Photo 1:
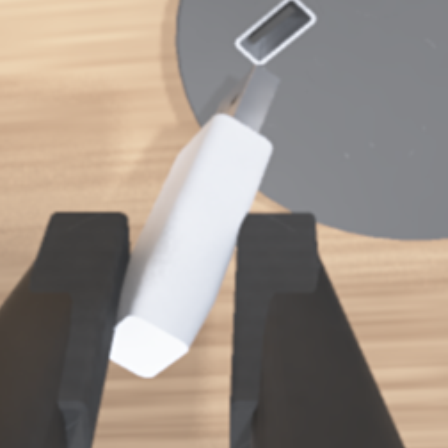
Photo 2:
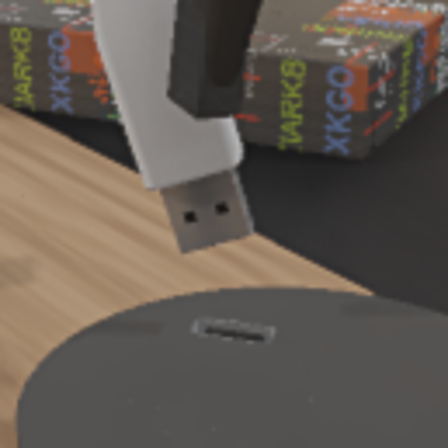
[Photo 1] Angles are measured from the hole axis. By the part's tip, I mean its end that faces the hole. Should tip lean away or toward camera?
away
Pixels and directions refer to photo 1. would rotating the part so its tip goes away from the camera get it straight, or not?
yes
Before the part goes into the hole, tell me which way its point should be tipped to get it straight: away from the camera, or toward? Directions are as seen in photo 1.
Away
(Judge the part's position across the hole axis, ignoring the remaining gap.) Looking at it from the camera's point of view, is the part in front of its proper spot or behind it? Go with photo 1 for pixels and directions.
behind
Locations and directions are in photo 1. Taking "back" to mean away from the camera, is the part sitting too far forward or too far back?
too far back
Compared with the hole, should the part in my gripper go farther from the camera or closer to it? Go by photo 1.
It should go closer to the camera.
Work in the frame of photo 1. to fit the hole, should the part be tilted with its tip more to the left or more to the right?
left
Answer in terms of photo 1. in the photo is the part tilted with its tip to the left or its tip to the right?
right
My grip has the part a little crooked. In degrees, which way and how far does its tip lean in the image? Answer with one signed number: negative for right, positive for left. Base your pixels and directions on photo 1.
-11°
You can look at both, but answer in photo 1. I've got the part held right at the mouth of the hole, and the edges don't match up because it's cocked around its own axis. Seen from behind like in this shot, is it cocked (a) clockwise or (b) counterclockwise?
b
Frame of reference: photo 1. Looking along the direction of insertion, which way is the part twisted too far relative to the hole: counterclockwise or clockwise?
counterclockwise
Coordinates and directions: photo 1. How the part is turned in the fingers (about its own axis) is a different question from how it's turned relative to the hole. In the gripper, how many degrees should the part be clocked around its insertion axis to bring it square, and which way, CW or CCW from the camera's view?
29° CCW
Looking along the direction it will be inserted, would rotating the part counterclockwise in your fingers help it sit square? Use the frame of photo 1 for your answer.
Yes
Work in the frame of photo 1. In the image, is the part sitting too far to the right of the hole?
No
